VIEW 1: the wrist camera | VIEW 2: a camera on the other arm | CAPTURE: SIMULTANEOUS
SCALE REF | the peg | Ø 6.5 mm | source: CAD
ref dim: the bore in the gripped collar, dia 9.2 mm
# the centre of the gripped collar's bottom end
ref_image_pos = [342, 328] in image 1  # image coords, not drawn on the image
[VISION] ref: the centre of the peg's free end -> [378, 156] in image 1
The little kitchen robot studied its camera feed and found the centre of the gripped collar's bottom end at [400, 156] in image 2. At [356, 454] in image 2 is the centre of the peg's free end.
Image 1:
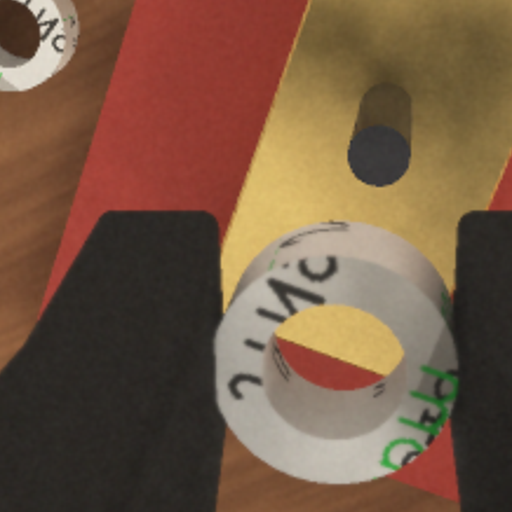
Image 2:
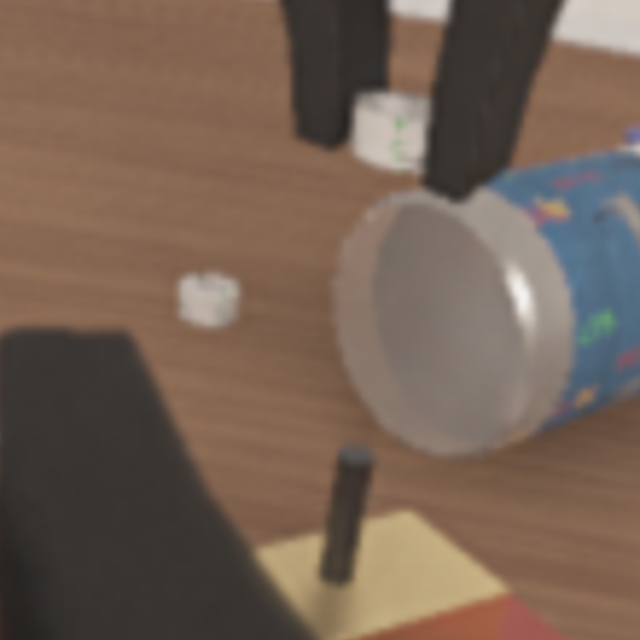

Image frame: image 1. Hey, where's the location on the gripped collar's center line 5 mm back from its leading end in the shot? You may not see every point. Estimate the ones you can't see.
[337, 355]
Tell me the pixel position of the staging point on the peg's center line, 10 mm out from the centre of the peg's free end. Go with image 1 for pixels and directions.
[375, 180]
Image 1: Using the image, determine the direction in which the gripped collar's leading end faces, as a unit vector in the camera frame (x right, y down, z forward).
[0.07, -0.35, 0.93]
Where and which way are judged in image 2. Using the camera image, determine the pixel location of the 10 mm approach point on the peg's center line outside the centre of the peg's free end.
[365, 401]
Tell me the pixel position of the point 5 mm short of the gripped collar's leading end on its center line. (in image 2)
[404, 125]
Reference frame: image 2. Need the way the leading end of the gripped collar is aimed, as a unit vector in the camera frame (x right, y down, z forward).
[-0.03, 0.87, 0.49]
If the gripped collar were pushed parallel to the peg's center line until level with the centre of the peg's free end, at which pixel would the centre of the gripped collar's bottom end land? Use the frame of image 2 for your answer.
[355, 452]
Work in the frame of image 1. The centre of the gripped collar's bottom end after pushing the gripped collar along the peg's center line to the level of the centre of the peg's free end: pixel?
[373, 153]
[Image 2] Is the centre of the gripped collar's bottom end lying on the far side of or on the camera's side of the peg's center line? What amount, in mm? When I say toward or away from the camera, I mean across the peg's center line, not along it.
Far side, 0.5 mm
